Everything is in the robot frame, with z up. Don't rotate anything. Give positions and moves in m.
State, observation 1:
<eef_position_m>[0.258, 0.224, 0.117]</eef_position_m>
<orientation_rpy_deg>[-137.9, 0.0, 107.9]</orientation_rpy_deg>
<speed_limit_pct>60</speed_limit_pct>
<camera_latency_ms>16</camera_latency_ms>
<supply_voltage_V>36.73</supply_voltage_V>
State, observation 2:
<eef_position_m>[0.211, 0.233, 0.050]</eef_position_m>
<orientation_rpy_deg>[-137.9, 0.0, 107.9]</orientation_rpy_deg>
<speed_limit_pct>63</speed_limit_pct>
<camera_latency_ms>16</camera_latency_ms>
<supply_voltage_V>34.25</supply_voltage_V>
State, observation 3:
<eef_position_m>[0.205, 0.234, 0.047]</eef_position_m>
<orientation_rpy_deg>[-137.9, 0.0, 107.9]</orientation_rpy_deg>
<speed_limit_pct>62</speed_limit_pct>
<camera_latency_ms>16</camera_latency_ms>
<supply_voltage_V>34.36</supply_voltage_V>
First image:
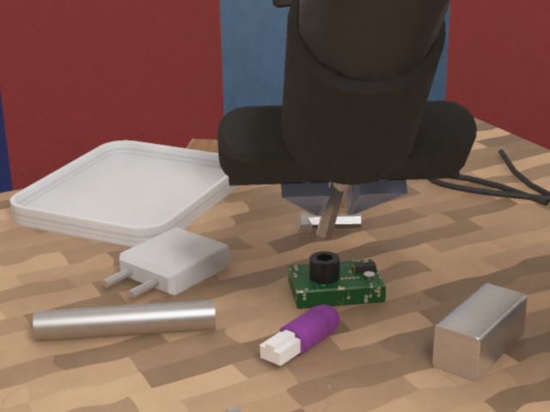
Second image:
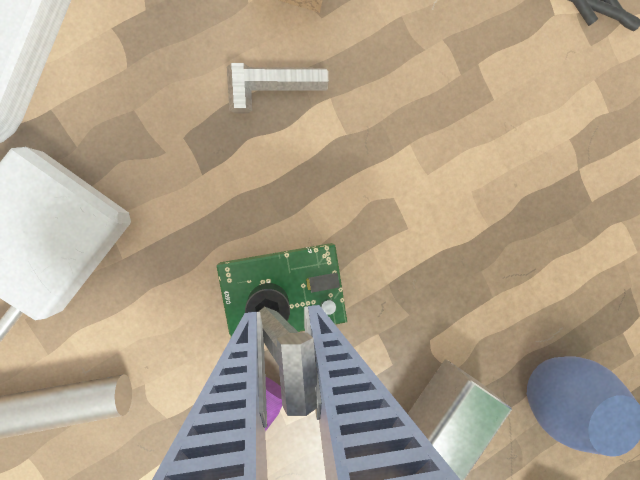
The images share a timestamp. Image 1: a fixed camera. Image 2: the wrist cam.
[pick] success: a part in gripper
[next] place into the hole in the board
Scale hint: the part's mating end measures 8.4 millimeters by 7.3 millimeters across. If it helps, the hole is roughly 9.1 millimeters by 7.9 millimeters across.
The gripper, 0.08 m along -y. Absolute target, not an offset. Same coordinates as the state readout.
[0.205, 0.154, 0.047]
